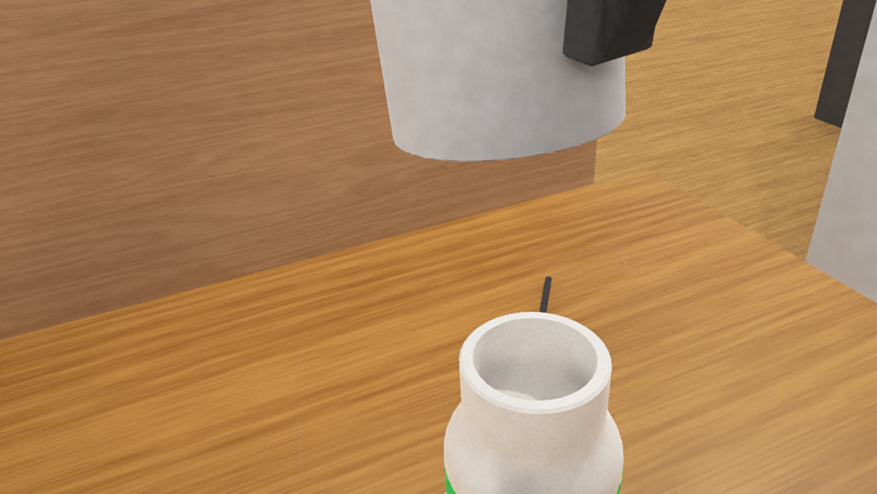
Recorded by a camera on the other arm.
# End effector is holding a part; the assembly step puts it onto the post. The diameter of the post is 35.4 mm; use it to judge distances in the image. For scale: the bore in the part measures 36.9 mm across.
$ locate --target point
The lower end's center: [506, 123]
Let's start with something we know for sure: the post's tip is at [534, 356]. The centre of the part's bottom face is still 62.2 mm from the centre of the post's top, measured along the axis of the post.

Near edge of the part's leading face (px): [501, 161]
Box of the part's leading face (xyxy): [394, 94, 624, 162]
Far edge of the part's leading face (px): [510, 96]
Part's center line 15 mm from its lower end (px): [498, 34]
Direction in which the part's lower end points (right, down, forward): [0.13, 0.90, 0.42]
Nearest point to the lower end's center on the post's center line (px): [540, 100]
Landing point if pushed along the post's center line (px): [507, 390]

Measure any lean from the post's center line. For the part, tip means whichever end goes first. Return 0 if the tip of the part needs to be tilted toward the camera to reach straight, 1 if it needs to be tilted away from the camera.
1

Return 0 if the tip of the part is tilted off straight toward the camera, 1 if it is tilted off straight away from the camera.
0

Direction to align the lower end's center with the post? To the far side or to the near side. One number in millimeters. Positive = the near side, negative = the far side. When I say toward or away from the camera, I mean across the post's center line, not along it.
-12

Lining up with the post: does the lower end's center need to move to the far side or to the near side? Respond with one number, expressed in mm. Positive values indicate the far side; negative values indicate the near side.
12
